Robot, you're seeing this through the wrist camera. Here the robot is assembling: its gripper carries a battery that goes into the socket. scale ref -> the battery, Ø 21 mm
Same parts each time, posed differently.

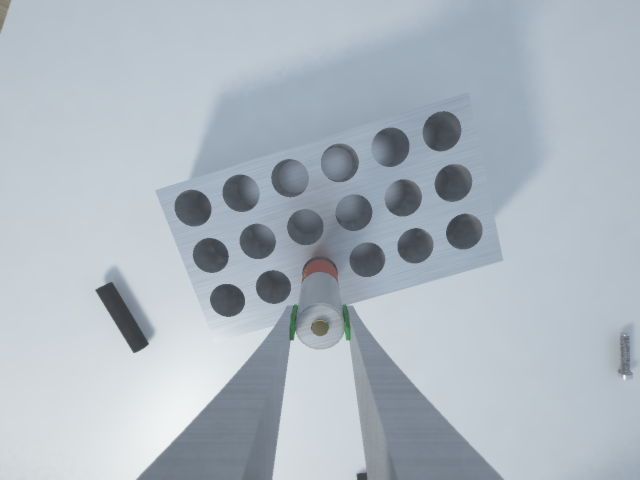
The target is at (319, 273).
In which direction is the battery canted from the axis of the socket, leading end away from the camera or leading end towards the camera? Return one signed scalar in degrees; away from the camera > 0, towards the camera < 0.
0
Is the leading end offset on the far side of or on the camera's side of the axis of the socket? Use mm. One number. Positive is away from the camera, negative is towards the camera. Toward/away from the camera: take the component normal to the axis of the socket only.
0.0
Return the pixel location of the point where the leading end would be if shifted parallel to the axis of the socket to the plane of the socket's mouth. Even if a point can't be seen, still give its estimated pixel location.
(319, 273)

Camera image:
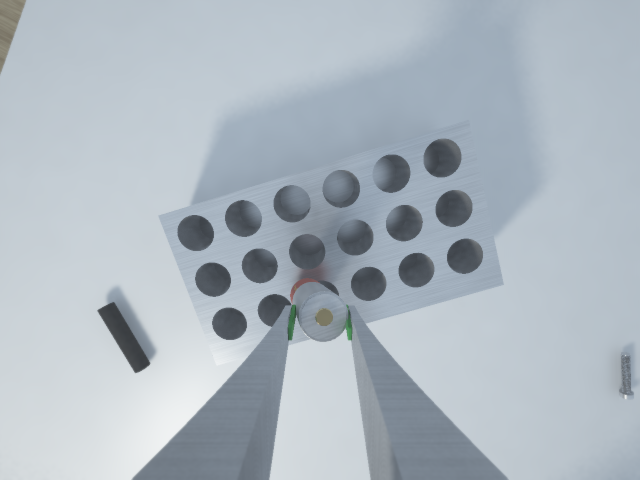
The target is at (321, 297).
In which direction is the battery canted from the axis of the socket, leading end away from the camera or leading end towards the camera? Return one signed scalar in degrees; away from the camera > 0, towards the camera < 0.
+13
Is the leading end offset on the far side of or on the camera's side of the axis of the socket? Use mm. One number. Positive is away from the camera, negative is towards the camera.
-3.0
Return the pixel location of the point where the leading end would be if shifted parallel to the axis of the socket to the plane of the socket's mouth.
(307, 292)

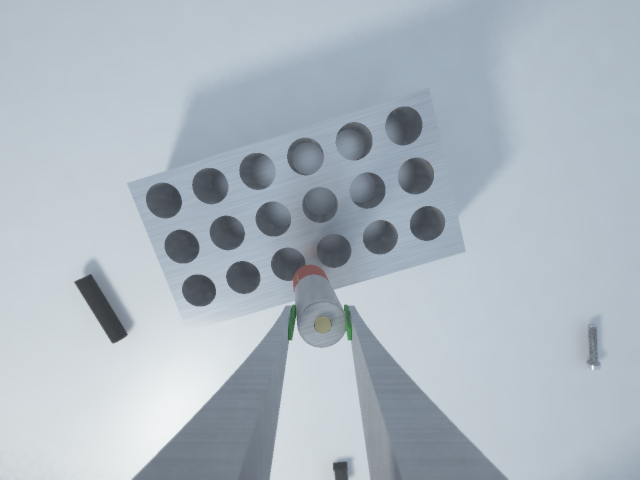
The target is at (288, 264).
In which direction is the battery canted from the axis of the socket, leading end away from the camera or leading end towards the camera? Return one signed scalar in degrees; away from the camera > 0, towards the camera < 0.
+5
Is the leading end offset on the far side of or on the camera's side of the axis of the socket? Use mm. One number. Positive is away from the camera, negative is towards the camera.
+4.0
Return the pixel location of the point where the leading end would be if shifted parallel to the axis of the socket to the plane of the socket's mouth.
(310, 274)
